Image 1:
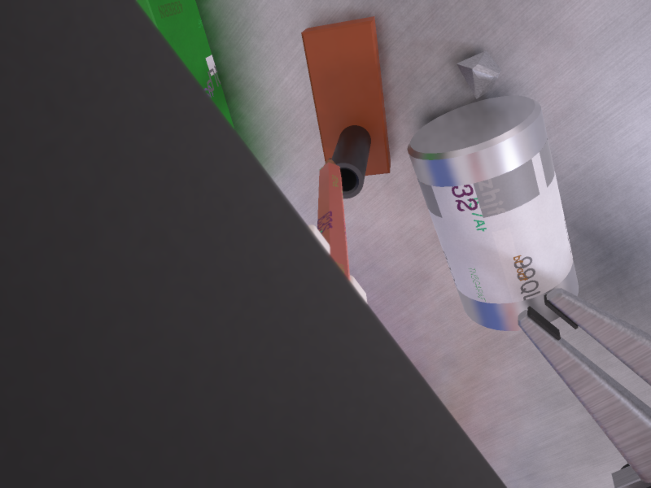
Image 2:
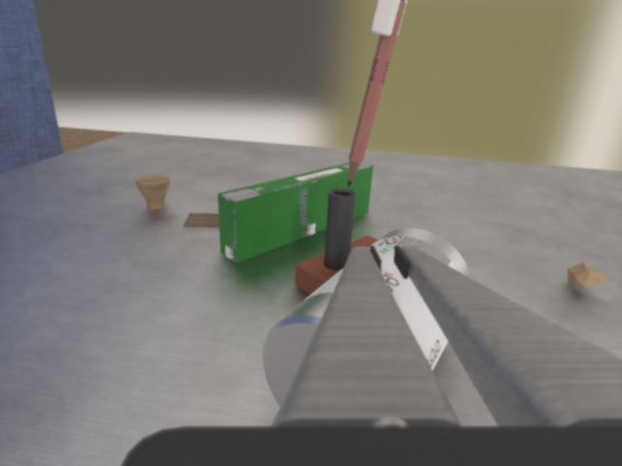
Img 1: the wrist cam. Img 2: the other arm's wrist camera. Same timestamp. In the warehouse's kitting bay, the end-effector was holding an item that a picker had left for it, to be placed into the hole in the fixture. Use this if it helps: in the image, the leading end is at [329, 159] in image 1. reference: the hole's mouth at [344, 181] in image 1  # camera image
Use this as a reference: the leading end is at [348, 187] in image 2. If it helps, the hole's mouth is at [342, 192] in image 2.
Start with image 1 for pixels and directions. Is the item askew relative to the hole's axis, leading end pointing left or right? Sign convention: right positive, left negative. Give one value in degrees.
-7

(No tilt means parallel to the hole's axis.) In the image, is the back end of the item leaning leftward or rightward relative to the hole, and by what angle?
Rightward, 7°

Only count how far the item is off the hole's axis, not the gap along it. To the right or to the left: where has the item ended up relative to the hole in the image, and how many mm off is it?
To the left, 8.1 mm

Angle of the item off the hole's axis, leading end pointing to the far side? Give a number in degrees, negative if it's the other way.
7

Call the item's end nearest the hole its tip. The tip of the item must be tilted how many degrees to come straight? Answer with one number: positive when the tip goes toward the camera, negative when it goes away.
+7°

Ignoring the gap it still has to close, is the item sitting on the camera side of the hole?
Yes
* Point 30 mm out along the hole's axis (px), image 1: [334, 216]
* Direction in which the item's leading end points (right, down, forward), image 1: [0.00, -0.46, 0.89]
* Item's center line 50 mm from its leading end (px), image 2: [370, 103]
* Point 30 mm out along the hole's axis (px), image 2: [346, 140]
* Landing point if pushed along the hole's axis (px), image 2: [348, 187]
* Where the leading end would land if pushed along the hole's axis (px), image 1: [330, 158]
